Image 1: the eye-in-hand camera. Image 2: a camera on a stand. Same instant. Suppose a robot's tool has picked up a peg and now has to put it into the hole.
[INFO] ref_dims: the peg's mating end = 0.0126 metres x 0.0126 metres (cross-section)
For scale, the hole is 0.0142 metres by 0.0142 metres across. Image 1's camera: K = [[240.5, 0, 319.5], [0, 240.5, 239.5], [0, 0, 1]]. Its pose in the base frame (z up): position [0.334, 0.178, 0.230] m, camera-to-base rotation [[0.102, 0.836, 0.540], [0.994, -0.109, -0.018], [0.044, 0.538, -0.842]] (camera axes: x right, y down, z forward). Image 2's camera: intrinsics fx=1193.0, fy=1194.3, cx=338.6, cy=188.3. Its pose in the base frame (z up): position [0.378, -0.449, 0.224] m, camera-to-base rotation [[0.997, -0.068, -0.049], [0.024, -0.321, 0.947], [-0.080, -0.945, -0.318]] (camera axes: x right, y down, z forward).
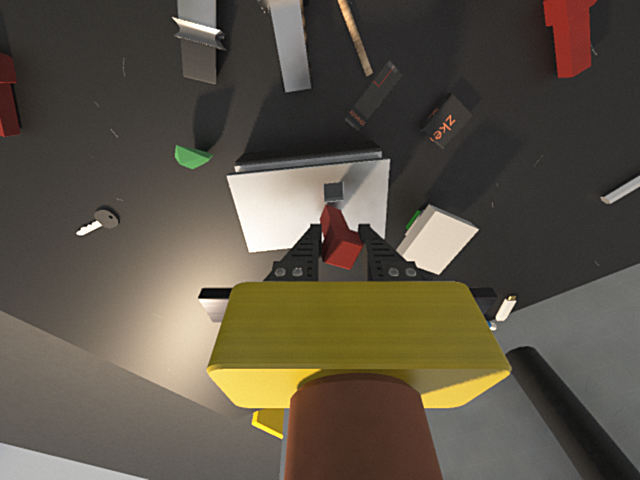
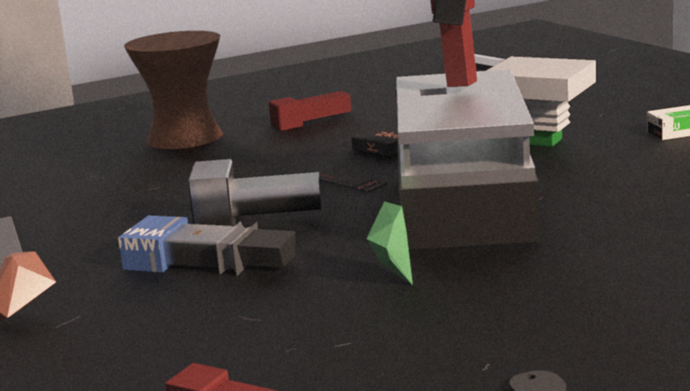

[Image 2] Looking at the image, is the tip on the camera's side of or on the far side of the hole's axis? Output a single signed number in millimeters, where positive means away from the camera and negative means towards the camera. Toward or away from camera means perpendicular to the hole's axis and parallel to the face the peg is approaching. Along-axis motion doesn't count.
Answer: -3.6
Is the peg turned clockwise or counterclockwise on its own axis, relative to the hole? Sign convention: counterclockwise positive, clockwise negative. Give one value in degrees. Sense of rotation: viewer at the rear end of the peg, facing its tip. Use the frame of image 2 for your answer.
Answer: -26.9
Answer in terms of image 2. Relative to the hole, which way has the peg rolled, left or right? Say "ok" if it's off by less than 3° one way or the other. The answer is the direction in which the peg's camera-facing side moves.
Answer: Left
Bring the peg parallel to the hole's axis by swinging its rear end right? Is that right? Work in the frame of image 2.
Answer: Yes
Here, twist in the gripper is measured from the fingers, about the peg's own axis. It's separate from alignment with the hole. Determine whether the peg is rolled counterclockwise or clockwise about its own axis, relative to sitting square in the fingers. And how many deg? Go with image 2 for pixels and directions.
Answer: 21.6° clockwise
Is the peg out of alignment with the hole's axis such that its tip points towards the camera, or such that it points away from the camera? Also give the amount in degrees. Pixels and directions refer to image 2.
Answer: 3.0° towards
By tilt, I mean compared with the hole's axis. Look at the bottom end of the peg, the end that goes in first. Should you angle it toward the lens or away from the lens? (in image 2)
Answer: away
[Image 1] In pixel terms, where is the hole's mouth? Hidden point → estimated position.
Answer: [333, 192]
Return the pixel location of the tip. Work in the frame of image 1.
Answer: [329, 214]
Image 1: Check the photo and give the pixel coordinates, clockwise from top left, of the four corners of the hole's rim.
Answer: [323, 183], [342, 181], [343, 200], [324, 202]
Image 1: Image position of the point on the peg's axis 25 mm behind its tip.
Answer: [334, 228]
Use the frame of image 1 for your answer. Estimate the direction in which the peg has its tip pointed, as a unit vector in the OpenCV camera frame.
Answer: [-0.09, -0.48, 0.87]
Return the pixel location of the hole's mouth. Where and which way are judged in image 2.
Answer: [433, 91]
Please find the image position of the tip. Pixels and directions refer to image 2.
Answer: [462, 84]
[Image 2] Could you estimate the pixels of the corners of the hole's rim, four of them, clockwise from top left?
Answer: [420, 89], [445, 87], [447, 94], [420, 95]
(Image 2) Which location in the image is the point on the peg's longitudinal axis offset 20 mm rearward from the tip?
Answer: [458, 48]
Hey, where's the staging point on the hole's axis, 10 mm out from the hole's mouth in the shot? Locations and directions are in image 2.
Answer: [432, 73]
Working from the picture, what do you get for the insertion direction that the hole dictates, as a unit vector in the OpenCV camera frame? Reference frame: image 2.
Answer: [0.08, 0.94, 0.32]
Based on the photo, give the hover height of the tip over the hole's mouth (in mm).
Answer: 4.0
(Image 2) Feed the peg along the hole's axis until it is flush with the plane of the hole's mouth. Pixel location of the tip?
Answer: [462, 91]
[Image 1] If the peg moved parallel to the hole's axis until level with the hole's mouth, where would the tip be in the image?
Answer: [329, 211]
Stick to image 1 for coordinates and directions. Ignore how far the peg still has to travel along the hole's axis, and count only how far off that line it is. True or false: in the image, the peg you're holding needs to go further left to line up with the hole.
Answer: False
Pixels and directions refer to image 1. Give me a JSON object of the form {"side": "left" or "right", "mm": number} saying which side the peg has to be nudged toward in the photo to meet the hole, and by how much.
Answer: {"side": "right", "mm": 6.1}
